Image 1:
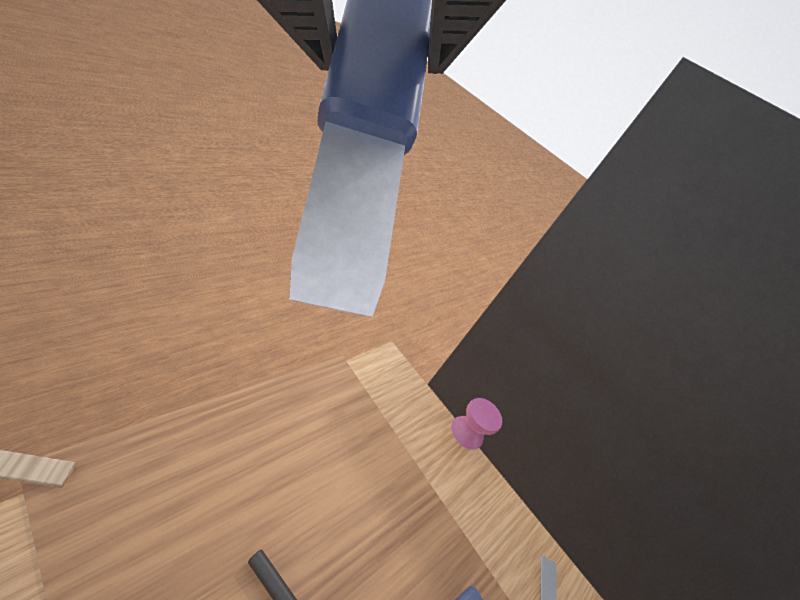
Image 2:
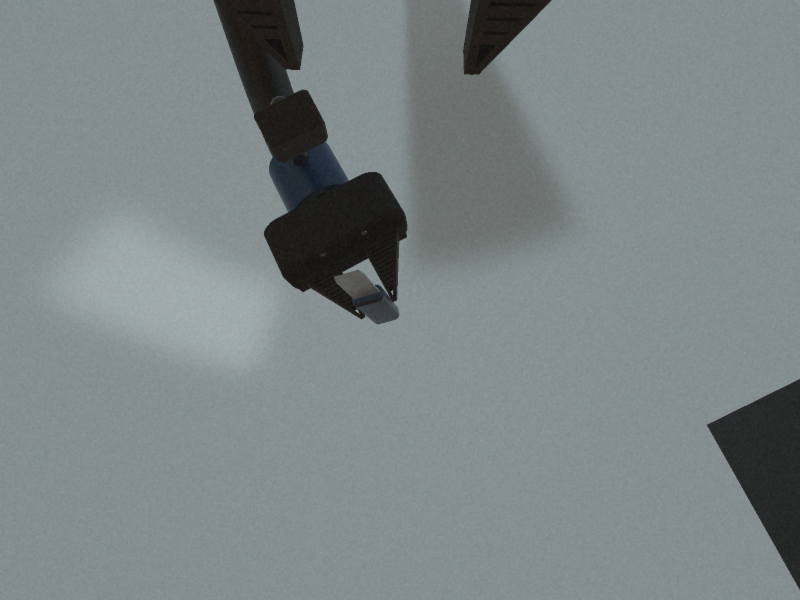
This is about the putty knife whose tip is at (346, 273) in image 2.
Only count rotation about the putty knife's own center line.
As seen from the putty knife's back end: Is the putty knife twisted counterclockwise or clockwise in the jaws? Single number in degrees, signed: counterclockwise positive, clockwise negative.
+16

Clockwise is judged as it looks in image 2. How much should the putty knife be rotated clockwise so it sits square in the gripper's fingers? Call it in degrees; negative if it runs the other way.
-16

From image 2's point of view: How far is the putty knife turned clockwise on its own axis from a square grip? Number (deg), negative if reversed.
+16

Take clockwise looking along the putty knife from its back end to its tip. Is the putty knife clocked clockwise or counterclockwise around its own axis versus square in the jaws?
counterclockwise

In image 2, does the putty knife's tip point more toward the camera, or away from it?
toward
